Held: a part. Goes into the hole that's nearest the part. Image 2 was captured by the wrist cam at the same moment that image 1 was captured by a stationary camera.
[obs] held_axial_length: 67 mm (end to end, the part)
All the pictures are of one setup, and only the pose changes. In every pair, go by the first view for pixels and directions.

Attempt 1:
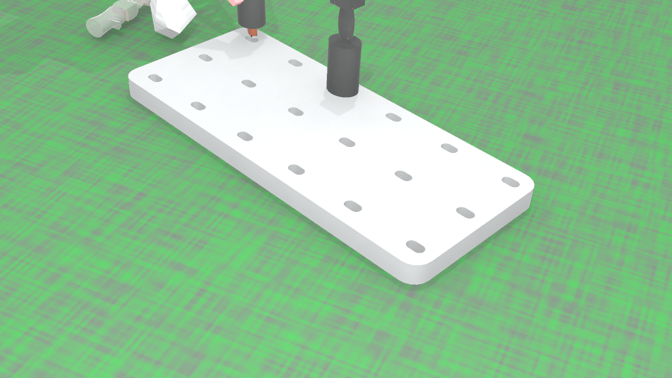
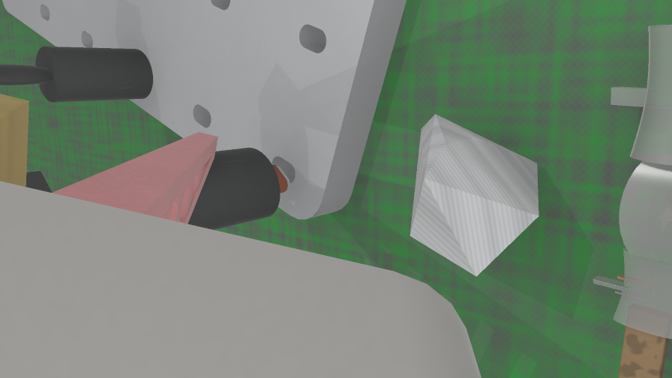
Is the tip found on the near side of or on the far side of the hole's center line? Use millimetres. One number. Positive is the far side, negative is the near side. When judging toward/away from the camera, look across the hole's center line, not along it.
2
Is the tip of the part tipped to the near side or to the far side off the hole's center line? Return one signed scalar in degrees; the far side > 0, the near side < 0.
-0.3
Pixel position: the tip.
x=252, y=35
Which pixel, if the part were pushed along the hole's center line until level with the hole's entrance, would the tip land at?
x=252, y=37
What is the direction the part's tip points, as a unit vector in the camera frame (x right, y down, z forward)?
[-0.01, 0.79, 0.61]
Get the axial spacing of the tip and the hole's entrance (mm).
1

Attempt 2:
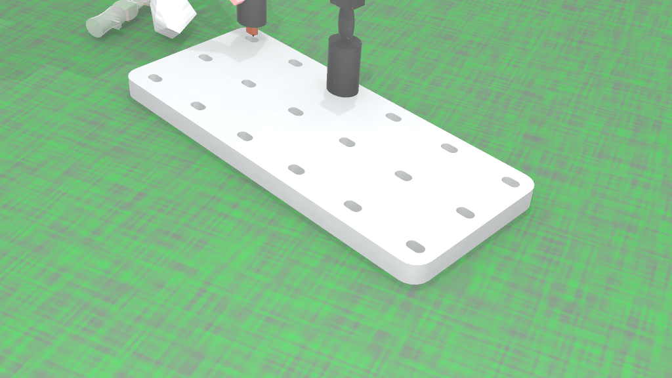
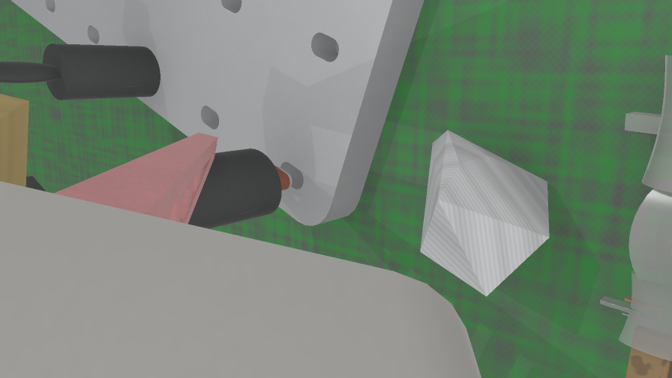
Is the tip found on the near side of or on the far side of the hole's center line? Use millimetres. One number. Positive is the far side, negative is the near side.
0
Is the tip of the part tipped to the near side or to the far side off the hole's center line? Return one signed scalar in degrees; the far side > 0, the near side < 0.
0.0
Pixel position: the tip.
x=251, y=34
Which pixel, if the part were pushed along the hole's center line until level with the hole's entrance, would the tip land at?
x=252, y=39
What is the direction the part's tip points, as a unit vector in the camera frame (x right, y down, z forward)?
[-0.05, 0.79, 0.61]
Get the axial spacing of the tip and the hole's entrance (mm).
3
